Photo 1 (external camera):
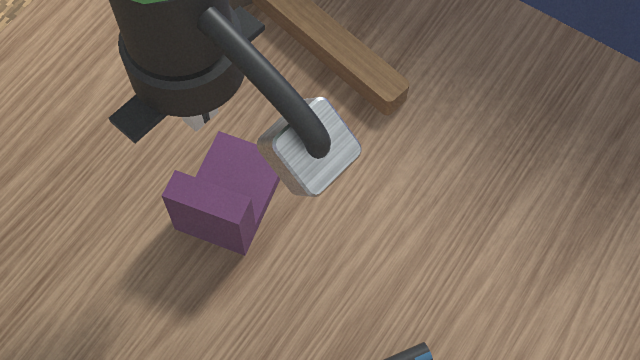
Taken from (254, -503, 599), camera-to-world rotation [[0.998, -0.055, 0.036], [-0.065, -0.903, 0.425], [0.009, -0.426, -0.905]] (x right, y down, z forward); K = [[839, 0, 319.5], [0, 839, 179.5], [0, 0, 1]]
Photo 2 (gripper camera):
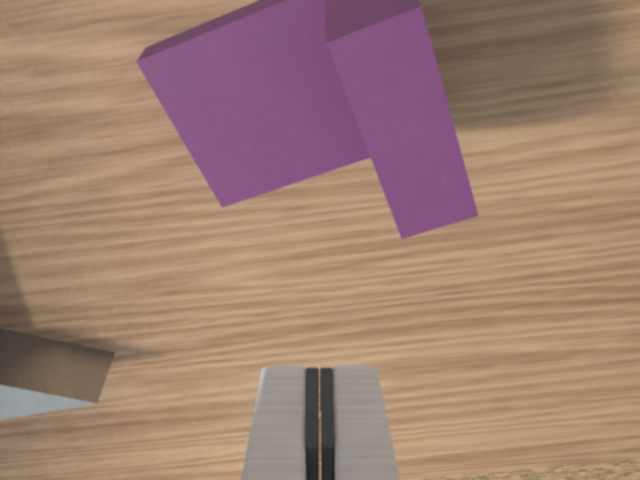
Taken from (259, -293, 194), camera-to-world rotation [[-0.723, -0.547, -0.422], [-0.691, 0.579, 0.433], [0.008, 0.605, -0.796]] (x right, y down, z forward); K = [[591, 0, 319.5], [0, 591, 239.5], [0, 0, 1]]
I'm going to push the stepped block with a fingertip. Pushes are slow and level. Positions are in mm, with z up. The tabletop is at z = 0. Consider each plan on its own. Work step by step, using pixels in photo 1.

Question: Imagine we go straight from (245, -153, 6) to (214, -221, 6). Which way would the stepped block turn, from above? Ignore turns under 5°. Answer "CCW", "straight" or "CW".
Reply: Center of mass: (221, 200)
Path: (274, 103) to (237, 179)
The line of the push goes through the center of mass.
That leaves almost no lever to turn it.
Answer: straight

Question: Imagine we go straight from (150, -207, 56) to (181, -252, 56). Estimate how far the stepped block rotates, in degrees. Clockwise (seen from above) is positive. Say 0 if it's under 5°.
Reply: Center of mass: (221, 200)
Path: (145, 137) to (186, 191)
Looking along the push, its line passes 22 mm right of the center of mass.
Pushing on the right turns it counterclockwise.
Answer: -21
